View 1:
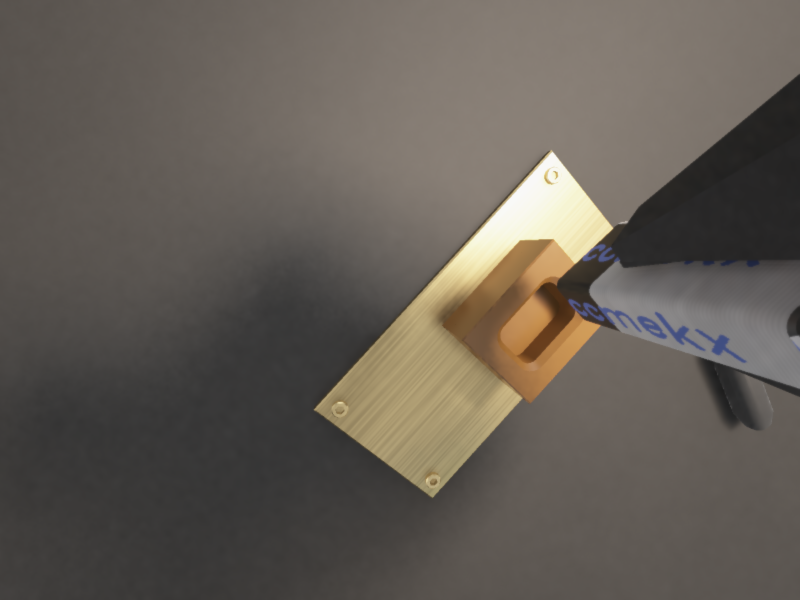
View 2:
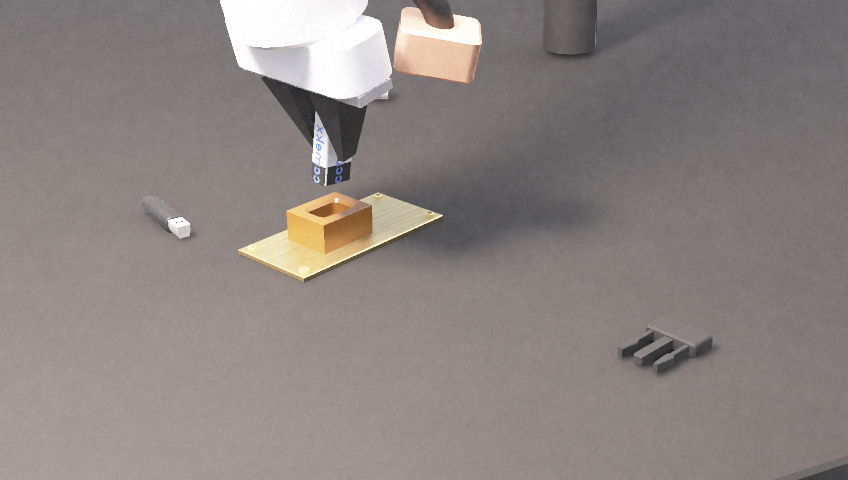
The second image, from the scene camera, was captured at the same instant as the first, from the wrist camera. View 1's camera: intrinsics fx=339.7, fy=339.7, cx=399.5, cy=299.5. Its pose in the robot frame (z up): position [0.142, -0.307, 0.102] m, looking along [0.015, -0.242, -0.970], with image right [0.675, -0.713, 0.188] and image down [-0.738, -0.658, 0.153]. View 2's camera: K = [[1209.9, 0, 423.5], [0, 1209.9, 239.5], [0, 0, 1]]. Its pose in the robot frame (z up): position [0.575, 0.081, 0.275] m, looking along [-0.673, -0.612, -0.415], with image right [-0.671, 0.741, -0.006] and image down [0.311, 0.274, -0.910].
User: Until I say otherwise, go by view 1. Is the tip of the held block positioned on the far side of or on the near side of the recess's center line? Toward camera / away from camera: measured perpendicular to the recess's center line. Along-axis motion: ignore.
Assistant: Near side
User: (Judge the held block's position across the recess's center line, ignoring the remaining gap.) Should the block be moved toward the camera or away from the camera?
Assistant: away from the camera
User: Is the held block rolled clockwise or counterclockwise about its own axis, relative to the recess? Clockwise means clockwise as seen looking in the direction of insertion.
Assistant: Clockwise
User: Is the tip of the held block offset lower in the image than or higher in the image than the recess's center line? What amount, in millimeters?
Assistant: 15.0 mm higher
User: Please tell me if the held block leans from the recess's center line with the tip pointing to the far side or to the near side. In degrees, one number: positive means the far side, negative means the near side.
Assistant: +6
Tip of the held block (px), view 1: [604, 272]
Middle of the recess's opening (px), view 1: [542, 324]
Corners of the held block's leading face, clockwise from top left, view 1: [552, 284], [622, 218], [655, 260], [586, 324]
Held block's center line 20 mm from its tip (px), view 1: [699, 280]
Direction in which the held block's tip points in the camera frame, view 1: [-0.08, -0.14, 0.99]
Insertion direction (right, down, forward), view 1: [-0.19, -0.15, 0.97]
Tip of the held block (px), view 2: [330, 179]
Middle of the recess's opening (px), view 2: [329, 207]
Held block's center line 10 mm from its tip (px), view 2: [331, 161]
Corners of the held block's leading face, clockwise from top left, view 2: [309, 179], [336, 172], [351, 179], [323, 187]
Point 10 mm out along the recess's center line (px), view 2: [328, 190]
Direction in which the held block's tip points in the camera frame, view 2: [-0.10, 0.90, 0.43]
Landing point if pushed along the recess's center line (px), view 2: [332, 219]
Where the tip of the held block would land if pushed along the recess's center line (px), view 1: [538, 266]
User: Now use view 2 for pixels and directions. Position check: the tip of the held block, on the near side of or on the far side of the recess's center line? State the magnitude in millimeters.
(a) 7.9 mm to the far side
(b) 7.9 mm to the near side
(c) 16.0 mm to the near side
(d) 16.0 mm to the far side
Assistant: c
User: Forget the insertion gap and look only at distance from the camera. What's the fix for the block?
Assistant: Move it away from the camera.
